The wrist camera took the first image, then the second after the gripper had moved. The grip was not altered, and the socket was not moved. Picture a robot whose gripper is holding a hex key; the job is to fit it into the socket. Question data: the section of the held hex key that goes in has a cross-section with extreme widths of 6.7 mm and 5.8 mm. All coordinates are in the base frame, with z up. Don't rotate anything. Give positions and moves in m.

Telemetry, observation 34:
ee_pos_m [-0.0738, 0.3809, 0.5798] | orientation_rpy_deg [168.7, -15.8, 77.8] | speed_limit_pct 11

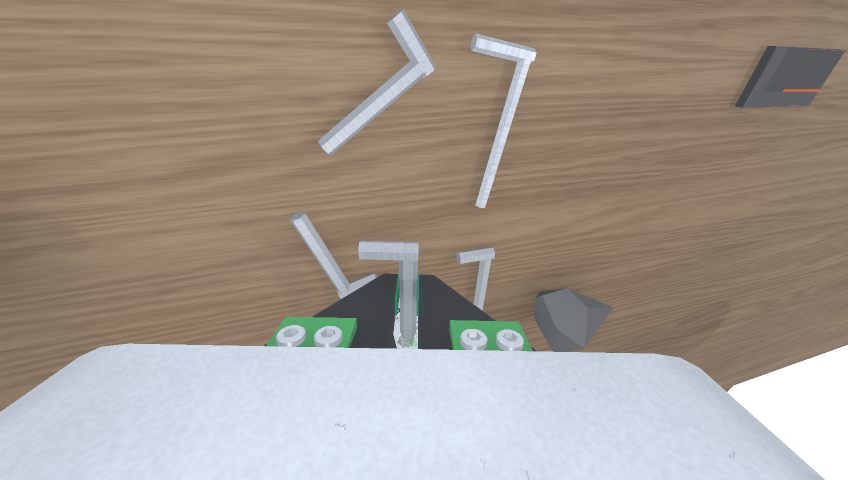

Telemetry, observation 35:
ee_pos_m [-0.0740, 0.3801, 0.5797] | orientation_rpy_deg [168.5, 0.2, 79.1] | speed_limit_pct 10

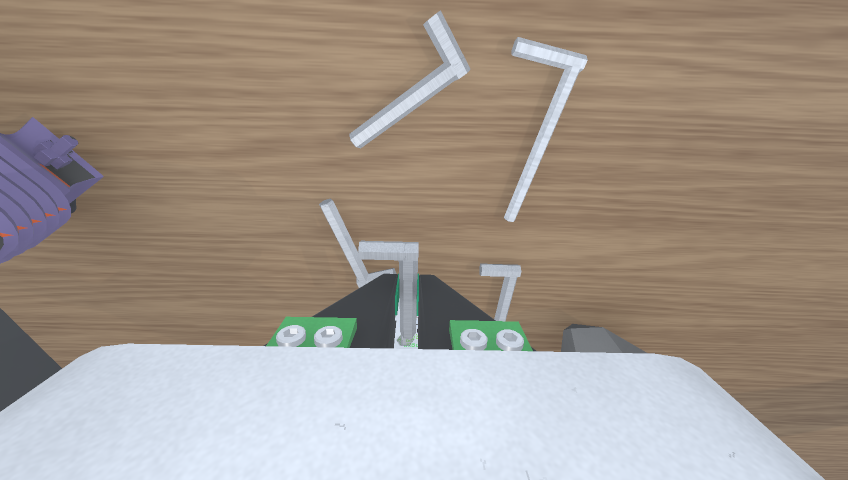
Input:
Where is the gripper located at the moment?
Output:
[-0.0740, 0.3801, 0.5797]
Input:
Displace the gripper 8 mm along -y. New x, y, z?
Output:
[-0.0740, 0.3721, 0.5797]
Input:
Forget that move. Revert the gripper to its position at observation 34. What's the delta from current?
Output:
[0.0002, 0.0008, 0.0001]
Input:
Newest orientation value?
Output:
[168.5, 0.2, 79.1]
